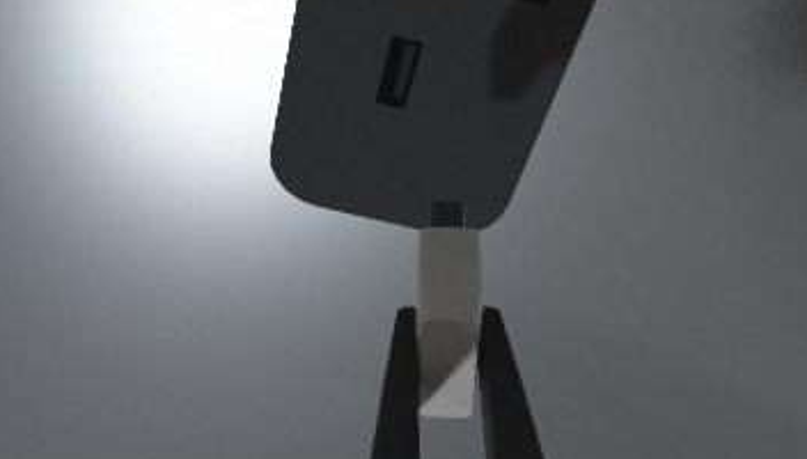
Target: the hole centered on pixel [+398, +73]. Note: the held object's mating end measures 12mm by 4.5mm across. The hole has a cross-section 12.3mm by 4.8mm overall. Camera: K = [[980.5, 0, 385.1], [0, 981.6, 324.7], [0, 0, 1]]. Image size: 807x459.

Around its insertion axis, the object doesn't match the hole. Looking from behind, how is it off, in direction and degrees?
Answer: Counter-clockwise by 13°
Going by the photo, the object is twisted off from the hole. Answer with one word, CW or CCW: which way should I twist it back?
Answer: CW
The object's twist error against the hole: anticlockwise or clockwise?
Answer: The twist error is anticlockwise.
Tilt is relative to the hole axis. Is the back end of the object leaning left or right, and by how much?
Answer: Right, 2°
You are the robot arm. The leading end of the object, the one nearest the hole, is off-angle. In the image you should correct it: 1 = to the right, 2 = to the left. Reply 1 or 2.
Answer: 1
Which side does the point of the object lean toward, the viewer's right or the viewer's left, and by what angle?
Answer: The viewer's left, 2°
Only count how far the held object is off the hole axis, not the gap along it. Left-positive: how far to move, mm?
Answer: 9.3 mm
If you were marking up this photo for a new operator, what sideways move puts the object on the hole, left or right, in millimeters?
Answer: Left, 9.3 mm
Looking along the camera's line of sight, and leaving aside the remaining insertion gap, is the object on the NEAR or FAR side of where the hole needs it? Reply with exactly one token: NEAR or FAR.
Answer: FAR
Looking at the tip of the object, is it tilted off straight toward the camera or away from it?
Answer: Away
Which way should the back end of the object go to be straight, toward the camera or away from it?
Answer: Away from the camera, by 11°.
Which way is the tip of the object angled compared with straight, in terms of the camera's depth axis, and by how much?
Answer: Away from the camera, 11°
